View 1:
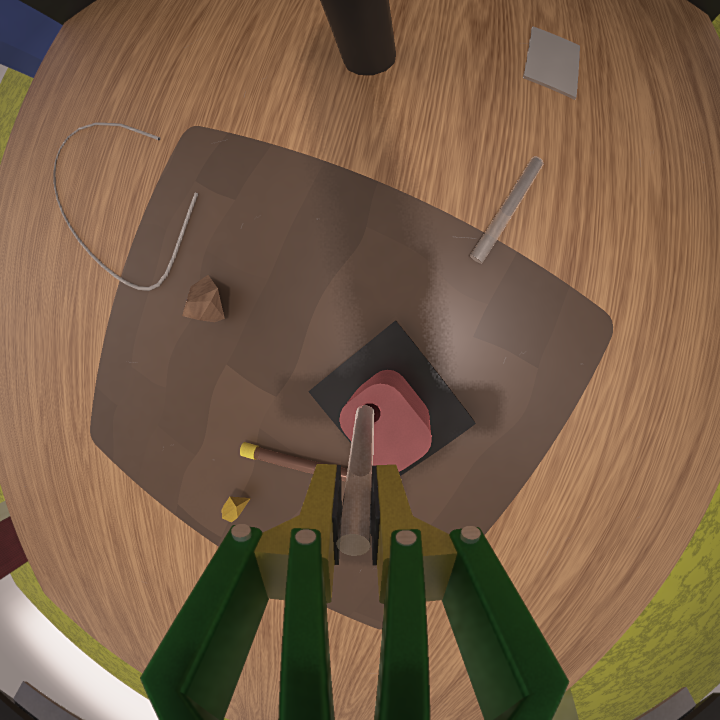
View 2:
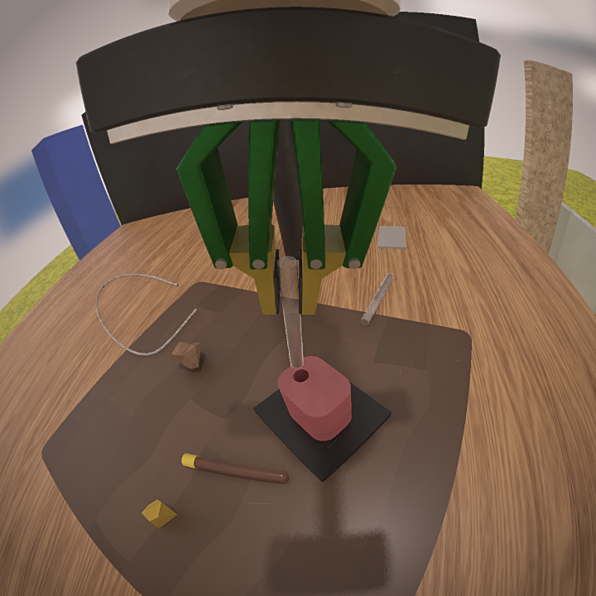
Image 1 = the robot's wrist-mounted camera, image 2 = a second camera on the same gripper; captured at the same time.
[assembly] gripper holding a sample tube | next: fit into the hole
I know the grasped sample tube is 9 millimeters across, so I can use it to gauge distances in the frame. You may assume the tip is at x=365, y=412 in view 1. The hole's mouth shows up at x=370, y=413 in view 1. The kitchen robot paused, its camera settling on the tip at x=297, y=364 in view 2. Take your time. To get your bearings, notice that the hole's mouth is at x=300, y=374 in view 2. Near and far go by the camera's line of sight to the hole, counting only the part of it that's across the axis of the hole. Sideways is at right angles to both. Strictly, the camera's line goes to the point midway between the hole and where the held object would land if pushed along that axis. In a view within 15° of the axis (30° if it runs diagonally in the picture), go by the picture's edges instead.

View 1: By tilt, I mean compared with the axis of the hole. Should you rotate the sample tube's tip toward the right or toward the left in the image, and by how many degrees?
Toward the right, 9°

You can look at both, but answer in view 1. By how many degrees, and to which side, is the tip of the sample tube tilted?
9° to the left

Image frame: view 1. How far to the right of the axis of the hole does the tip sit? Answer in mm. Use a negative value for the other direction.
-2.5

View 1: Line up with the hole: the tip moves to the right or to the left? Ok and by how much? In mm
Right, 2.5 mm

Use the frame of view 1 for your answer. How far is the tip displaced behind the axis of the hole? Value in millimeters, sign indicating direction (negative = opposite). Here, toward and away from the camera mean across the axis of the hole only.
-2.3

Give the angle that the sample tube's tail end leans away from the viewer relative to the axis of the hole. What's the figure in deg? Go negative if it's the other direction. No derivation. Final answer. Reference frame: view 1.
+4

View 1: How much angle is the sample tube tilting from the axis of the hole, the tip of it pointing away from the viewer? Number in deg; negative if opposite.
-4

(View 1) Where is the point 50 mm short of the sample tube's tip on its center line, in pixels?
x=360, y=469

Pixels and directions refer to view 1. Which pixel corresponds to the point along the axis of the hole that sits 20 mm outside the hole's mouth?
x=364, y=426

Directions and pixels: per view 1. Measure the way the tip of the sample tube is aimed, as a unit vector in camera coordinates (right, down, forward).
[0.05, -0.27, 0.96]

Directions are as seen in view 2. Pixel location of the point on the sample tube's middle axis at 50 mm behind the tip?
x=292, y=316

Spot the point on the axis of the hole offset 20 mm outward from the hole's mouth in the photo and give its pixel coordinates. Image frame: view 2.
x=295, y=357

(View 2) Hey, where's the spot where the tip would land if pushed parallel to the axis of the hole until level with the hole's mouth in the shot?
x=299, y=371

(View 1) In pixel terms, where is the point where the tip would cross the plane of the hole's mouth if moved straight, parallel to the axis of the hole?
x=367, y=407
